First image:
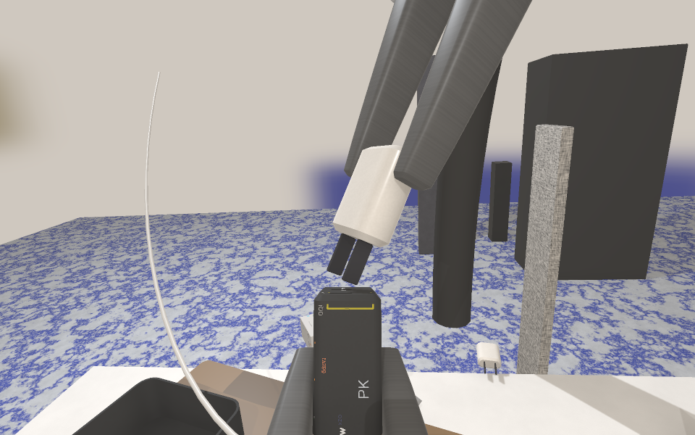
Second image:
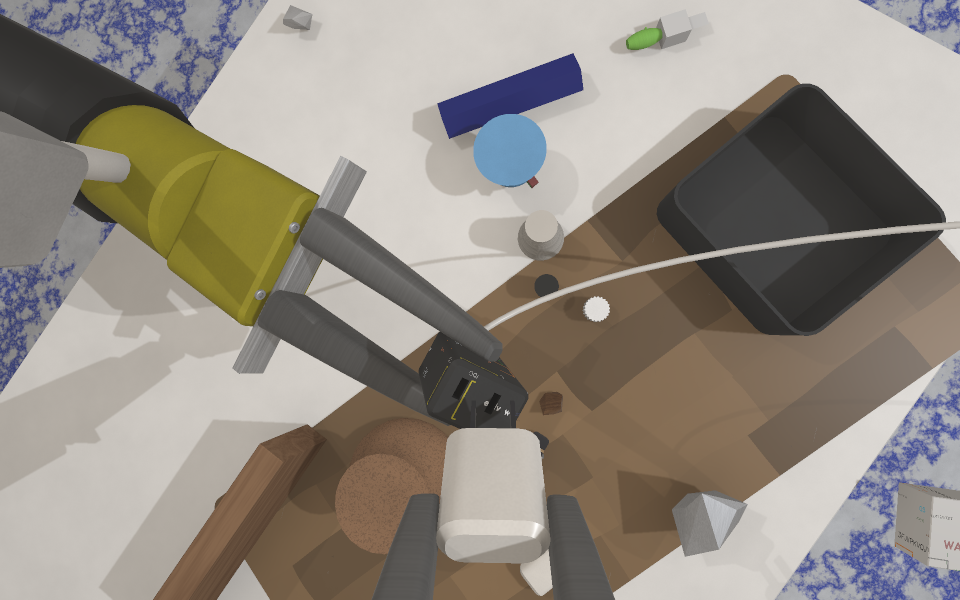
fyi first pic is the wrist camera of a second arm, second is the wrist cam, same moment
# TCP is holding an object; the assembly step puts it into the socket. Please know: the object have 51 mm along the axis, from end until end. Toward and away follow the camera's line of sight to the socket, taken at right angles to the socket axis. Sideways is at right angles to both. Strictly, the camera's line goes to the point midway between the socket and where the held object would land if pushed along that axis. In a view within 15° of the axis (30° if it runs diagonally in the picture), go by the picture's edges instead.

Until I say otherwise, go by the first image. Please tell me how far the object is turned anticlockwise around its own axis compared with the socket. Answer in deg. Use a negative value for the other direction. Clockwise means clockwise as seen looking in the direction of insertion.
31
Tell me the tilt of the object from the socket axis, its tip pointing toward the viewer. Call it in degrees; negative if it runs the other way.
-2
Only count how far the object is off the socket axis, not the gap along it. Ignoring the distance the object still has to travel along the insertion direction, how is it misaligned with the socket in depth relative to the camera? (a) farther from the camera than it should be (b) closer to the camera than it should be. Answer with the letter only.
a
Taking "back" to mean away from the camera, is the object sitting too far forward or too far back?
too far back
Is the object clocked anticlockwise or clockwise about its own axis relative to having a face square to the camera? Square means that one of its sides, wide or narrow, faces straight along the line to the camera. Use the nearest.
anticlockwise
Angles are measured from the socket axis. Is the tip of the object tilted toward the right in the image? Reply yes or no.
no
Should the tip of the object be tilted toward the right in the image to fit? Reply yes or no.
yes
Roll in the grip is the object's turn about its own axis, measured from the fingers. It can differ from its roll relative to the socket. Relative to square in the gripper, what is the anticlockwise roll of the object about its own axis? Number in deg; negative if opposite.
-1
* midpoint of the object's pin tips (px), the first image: [341, 277]
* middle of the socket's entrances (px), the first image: [341, 291]
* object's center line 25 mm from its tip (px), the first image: [366, 215]
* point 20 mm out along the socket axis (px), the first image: [341, 235]
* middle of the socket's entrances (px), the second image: [476, 396]
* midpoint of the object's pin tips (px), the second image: [493, 407]
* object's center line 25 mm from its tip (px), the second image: [493, 465]
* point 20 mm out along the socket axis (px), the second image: [489, 420]
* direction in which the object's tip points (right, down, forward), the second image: [0.02, -0.48, 0.87]
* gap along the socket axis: 4 mm
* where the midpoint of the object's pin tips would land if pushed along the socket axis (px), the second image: [490, 402]
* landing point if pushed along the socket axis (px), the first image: [341, 289]
